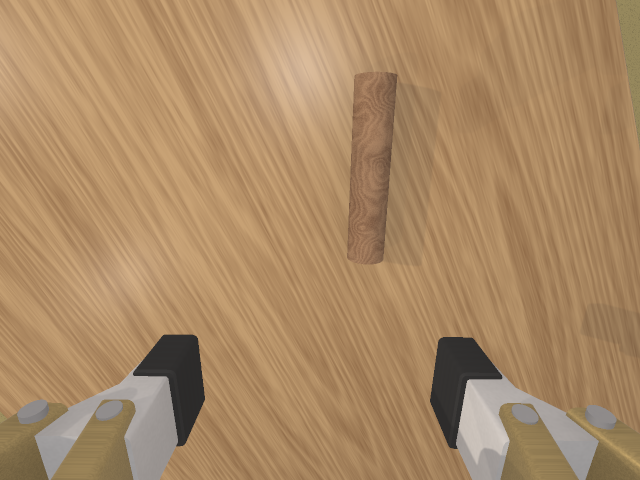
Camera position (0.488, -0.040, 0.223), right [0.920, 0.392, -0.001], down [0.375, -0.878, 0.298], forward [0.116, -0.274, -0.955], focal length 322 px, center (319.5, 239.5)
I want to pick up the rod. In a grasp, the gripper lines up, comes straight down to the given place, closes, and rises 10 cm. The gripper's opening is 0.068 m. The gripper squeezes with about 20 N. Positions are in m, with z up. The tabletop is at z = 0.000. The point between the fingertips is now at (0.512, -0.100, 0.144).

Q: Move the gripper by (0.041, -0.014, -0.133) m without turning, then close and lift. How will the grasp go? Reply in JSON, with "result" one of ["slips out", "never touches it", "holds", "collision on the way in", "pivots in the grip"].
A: {"result": "never touches it"}

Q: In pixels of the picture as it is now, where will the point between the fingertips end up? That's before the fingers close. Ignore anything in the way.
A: (364, 276)

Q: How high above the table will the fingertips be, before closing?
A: 0.010 m

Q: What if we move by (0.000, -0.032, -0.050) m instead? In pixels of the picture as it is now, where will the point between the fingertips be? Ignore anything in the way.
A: (292, 348)

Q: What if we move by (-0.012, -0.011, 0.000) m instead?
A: (266, 385)
